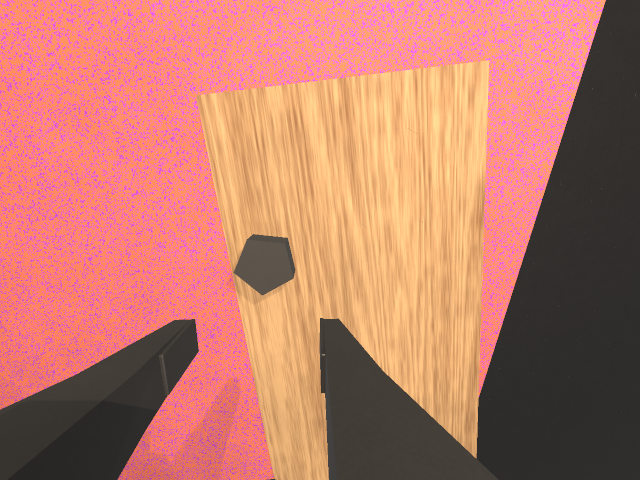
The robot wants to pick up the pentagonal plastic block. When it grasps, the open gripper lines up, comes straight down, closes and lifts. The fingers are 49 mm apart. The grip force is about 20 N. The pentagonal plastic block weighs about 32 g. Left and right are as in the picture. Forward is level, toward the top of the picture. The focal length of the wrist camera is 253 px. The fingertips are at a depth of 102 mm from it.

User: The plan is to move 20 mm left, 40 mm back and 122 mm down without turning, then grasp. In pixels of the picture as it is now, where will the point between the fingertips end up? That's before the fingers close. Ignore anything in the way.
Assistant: (268, 294)

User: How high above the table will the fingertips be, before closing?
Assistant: 7 mm

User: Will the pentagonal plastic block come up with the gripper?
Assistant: No.

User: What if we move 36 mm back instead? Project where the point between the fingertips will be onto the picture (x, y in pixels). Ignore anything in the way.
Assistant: (263, 408)

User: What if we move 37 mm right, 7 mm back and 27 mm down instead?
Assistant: (342, 315)

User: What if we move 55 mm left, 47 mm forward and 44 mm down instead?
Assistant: (167, 206)

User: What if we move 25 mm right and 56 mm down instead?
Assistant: (318, 280)

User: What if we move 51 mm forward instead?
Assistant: (251, 208)

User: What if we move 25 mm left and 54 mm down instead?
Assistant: (236, 282)

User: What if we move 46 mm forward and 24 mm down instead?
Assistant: (264, 212)

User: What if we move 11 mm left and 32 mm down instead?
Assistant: (251, 299)
